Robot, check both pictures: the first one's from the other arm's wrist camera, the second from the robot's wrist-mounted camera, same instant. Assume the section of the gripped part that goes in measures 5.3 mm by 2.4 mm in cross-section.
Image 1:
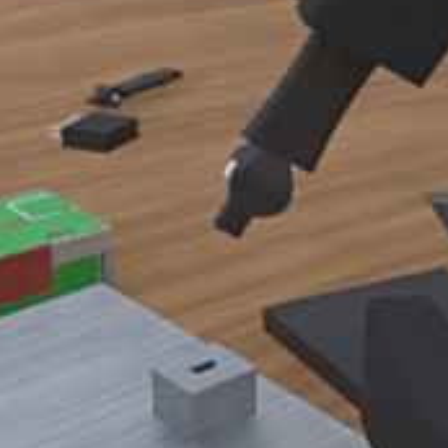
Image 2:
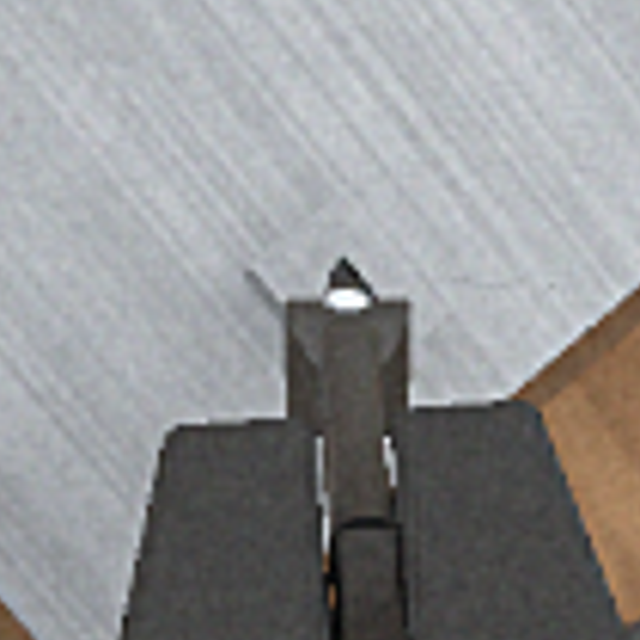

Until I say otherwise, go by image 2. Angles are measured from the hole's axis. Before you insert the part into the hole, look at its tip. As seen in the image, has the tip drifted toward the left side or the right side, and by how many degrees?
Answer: The right side, 4.1 degrees
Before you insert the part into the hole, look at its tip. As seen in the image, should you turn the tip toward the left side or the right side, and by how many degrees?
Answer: The left side, 4.1 degrees
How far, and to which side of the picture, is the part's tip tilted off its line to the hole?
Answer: 4.1° to the right
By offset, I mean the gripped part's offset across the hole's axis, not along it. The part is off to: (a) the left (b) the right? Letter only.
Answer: a
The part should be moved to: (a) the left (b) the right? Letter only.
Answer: b
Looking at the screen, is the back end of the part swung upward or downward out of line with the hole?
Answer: downward
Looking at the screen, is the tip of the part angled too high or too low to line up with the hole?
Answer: Too high
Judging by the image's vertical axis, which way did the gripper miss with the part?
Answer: Down
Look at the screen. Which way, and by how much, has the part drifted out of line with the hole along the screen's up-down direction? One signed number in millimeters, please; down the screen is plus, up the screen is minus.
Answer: +4.0 mm
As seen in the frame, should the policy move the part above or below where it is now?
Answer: Above
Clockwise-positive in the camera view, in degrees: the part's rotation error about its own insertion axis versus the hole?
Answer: 37.6°
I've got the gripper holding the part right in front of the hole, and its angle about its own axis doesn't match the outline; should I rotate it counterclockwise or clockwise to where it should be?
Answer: Rotate it 37.6° counterclockwise.
